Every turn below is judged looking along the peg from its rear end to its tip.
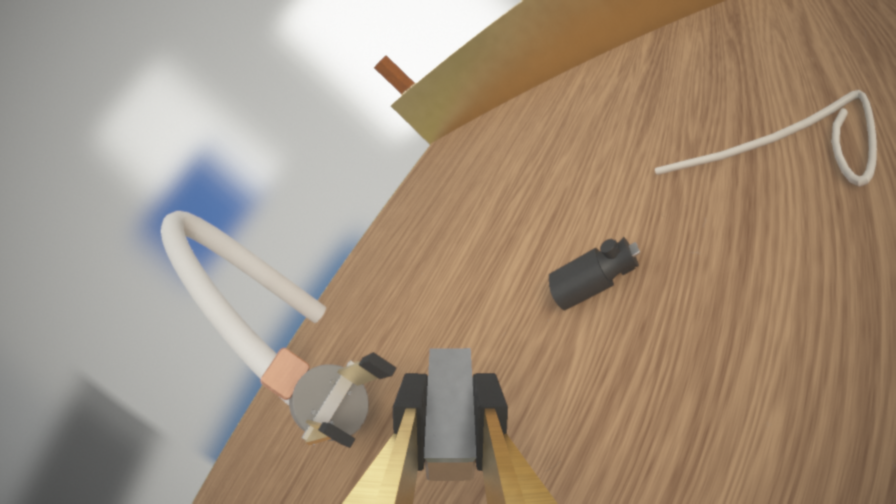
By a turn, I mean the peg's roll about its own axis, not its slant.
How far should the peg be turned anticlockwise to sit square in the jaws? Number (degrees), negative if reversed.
0

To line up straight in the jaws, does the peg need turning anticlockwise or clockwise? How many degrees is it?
0°
